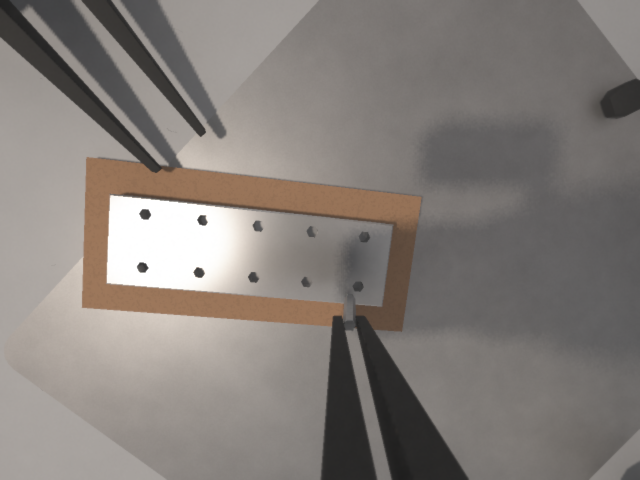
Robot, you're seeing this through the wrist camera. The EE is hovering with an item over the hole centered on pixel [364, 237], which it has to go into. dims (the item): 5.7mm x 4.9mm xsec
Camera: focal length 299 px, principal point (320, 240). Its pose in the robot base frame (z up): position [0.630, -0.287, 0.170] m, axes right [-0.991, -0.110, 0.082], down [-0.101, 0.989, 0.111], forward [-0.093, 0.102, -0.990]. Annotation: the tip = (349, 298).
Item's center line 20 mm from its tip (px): (349, 311)
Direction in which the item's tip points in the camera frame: [0.10, -0.10, 0.99]

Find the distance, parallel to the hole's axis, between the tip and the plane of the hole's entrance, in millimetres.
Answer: Can't tell exactly when looking along the axis: probably 0 to 14 mm. A look from the side would help.
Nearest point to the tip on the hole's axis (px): (365, 237)
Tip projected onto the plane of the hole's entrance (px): (348, 296)

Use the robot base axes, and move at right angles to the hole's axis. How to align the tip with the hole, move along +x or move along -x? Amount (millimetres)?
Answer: 4 mm -x

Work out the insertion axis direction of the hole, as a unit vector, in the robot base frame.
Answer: [0.00, 0.00, -1.00]

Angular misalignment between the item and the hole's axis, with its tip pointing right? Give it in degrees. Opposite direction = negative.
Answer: +10.7

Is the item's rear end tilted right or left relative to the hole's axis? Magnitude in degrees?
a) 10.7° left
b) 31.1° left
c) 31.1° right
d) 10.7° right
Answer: a

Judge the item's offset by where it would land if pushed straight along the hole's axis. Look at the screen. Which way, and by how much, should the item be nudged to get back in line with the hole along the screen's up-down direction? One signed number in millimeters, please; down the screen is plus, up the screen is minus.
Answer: -32 mm

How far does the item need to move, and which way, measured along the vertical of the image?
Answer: 32 mm toward the top

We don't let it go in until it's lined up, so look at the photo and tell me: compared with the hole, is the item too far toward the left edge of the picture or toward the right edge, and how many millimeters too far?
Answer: Toward the left edge, 8 mm

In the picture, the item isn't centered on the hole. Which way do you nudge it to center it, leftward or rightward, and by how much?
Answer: Rightward, 8 mm

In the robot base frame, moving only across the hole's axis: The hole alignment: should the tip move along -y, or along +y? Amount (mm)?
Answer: 33 mm -y

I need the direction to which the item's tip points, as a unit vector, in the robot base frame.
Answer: [-0.18, -0.01, -0.98]
